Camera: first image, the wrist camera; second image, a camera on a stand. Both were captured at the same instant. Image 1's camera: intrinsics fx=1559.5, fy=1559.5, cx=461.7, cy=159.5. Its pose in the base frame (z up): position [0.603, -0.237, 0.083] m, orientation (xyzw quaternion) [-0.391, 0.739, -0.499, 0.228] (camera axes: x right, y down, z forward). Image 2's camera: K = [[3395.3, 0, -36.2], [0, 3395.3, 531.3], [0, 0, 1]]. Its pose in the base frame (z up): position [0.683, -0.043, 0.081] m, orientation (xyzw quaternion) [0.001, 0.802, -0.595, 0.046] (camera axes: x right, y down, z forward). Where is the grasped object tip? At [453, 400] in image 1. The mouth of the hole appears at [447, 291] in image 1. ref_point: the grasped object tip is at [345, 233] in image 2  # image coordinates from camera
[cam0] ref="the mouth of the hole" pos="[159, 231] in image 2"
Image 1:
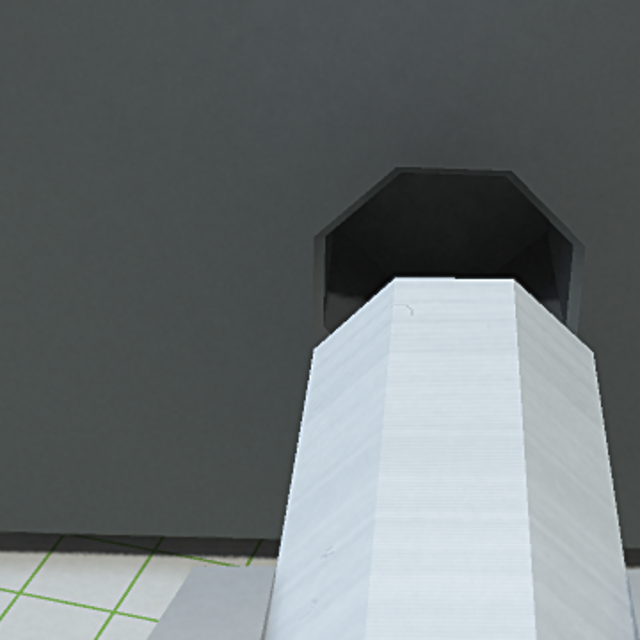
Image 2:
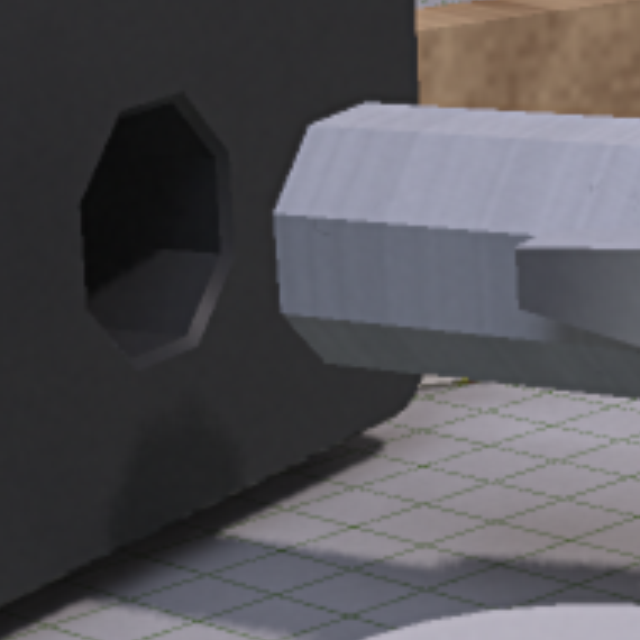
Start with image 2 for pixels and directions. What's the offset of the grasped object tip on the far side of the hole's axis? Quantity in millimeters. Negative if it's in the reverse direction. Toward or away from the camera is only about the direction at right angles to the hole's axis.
-0.3

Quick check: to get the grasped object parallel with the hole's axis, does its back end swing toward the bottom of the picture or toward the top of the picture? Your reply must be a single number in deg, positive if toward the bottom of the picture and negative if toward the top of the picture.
0
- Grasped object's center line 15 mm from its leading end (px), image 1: [451, 544]
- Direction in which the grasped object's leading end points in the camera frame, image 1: [0.00, -0.40, 0.92]
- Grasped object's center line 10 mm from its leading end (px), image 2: [462, 243]
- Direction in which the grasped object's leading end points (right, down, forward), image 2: [-0.77, -0.13, 0.62]
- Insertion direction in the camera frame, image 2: [-0.79, -0.12, 0.60]
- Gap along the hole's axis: 16.7 mm
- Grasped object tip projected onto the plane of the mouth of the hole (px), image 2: [159, 218]
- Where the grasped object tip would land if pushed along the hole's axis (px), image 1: [447, 279]

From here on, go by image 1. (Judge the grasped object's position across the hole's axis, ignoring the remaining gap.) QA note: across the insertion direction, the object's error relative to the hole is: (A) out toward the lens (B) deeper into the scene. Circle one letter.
A

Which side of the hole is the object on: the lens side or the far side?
the lens side
